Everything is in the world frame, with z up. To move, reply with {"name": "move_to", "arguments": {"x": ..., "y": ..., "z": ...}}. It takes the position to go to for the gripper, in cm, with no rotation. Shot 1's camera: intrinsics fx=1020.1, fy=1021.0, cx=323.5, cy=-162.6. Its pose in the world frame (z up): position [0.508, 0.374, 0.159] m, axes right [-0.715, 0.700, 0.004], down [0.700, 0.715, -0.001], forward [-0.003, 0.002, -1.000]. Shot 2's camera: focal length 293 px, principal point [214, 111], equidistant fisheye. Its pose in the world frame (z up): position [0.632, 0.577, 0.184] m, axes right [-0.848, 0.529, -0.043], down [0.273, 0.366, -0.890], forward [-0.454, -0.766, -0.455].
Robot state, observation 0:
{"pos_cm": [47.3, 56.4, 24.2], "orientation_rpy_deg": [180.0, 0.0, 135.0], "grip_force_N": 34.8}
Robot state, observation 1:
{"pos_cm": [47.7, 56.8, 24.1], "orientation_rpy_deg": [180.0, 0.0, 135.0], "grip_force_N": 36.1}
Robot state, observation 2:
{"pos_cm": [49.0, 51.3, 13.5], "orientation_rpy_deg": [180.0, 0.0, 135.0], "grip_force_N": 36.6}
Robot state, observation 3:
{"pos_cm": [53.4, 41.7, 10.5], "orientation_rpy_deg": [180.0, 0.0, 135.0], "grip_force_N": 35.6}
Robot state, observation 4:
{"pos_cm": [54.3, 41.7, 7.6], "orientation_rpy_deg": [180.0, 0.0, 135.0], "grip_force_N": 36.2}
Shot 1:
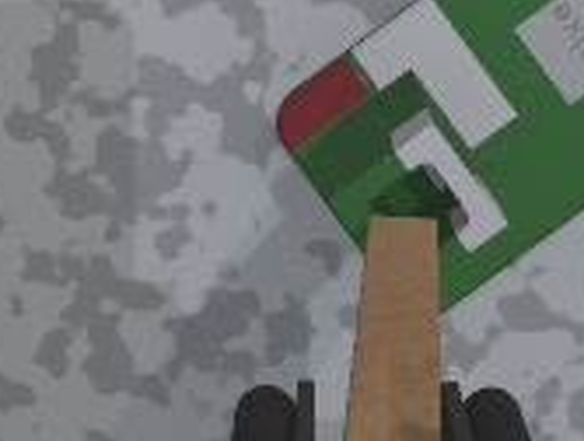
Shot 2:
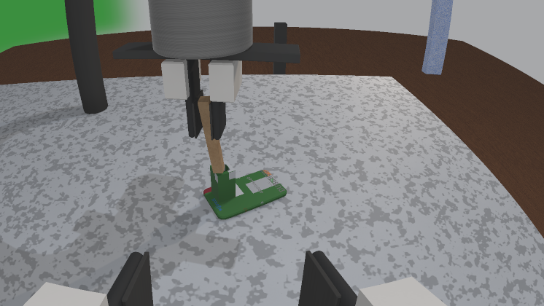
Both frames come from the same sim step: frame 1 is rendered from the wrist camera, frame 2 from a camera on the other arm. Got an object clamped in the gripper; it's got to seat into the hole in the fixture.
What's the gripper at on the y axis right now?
41.7
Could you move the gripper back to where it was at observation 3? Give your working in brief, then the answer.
Now at [54.3, 41.7, 7.6]
Move by [-0.9, 0.0, 2.9]
x: 54.3 - 0.9 = 53.4
y: 41.7 + 0.0 = 41.7
z: 7.6 + 2.9 = 10.5
So: {"name": "move_to", "arguments": {"x": 53.4, "y": 41.7, "z": 10.5}}
